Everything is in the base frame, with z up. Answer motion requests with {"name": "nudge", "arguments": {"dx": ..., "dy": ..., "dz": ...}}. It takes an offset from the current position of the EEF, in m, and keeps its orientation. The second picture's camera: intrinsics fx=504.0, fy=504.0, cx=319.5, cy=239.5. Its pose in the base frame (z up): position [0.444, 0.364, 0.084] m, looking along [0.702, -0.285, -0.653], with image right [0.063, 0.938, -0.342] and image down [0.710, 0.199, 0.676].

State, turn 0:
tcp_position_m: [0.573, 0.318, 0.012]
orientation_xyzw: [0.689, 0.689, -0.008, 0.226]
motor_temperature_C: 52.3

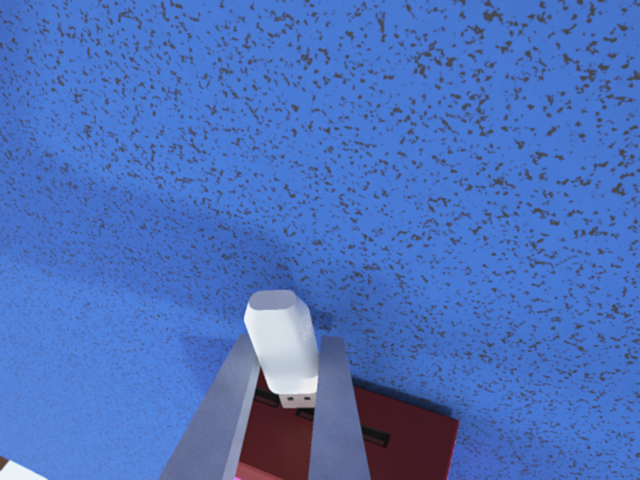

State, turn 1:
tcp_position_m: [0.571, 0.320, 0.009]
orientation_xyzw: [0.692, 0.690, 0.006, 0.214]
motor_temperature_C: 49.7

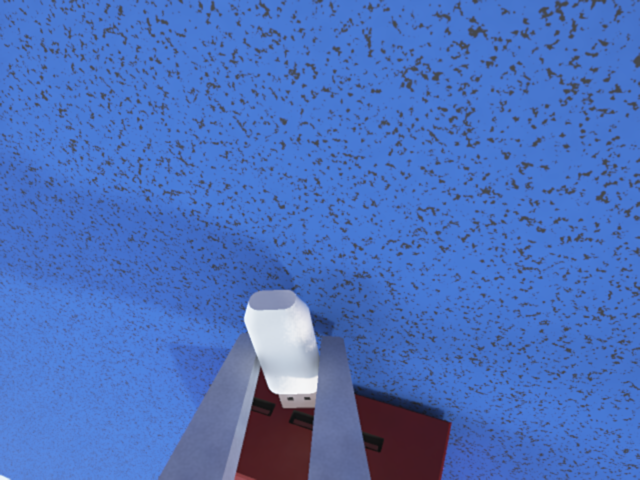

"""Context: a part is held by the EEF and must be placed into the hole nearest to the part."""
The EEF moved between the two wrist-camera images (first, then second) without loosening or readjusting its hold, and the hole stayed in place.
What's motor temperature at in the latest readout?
49.7 C
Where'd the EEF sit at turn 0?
[0.573, 0.318, 0.012]
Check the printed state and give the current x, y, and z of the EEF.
[0.571, 0.320, 0.009]
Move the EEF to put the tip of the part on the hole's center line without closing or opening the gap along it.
{"name": "nudge", "arguments": {"dx": 0.000, "dy": 0.002, "dz": 0.002}}
